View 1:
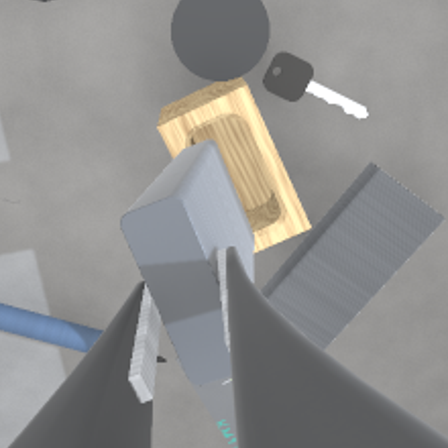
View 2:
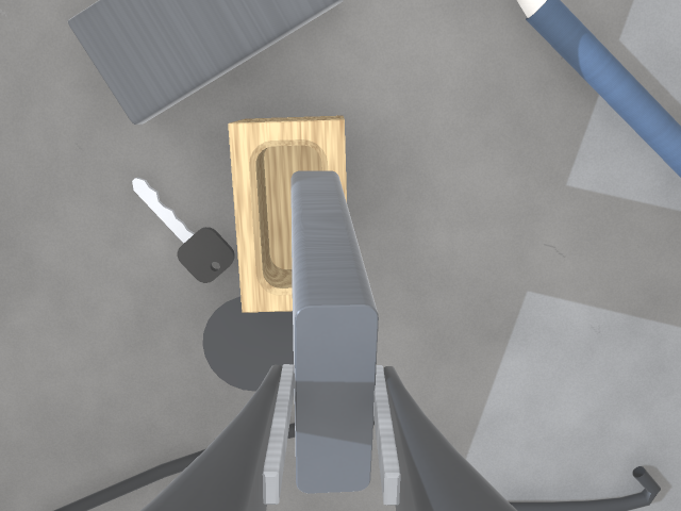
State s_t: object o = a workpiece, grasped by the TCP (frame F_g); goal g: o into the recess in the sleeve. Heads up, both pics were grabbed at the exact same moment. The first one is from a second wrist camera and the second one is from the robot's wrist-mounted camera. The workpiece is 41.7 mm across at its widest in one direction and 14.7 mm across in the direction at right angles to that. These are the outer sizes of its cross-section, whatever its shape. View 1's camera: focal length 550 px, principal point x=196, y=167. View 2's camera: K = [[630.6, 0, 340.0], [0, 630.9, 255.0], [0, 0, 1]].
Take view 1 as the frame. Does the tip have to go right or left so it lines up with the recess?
Right

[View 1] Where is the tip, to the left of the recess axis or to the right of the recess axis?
Left

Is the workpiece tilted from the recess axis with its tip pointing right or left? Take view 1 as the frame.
Right

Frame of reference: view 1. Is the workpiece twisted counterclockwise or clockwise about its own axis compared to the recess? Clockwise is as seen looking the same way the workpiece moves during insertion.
Clockwise

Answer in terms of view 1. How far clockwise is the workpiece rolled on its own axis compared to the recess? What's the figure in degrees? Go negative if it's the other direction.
+2.6

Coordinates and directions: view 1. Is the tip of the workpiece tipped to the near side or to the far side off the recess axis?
Far side

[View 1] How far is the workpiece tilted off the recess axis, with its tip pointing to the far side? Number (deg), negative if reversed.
+7.6
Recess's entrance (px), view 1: x=236, y=179
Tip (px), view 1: x=217, y=196
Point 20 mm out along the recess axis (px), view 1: x=241, y=196
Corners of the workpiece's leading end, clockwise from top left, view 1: x=176, y=151, x=214, y=136, x=256, y=240, x=219, y=253
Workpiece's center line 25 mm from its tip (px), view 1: x=211, y=214
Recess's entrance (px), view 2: x=291, y=220
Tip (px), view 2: x=315, y=235
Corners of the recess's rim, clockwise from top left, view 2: x=253, y=147, x=321, y=145, x=326, y=288, x=263, y=290
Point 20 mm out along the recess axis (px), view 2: x=286, y=232
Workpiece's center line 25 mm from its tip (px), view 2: x=318, y=267
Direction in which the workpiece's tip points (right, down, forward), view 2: [-0.08, -0.39, 0.92]
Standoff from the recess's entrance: 14.8 mm
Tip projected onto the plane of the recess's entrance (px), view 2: x=316, y=225
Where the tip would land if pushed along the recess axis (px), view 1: x=215, y=183
